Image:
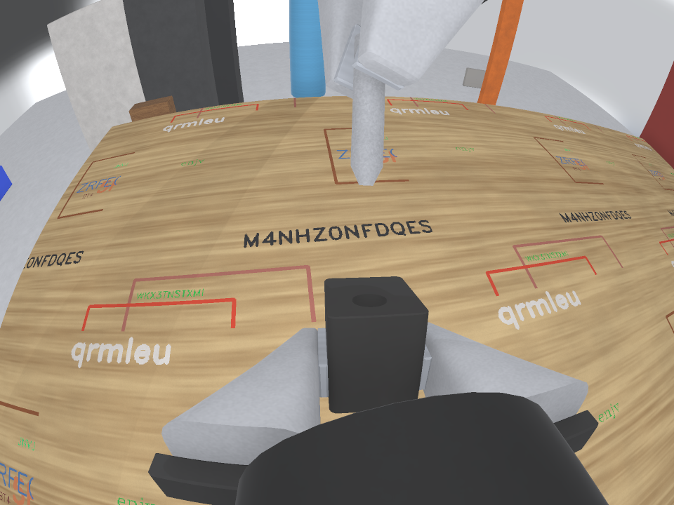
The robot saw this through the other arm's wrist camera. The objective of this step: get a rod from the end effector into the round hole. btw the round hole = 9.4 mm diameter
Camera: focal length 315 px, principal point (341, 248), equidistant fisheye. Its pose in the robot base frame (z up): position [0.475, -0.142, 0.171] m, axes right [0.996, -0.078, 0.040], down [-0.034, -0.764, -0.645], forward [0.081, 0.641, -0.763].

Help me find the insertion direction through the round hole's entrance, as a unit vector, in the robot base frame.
[-0.01, -0.61, -0.79]
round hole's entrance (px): (369, 300)
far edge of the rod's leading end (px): (366, 185)
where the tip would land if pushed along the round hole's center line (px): (364, 309)

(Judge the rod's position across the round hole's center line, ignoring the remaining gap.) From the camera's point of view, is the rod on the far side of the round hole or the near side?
The near side

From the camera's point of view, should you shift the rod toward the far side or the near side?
The far side
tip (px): (366, 185)
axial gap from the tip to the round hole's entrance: 29.9 mm

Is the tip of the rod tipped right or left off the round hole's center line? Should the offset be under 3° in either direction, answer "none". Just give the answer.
none

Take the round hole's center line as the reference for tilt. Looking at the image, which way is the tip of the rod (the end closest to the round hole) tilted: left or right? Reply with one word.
left

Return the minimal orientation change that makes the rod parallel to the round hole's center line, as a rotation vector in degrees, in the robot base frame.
[1, -2, 1]
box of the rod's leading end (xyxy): [359, 185, 372, 185]

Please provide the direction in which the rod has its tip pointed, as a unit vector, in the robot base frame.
[-0.05, -0.61, -0.79]
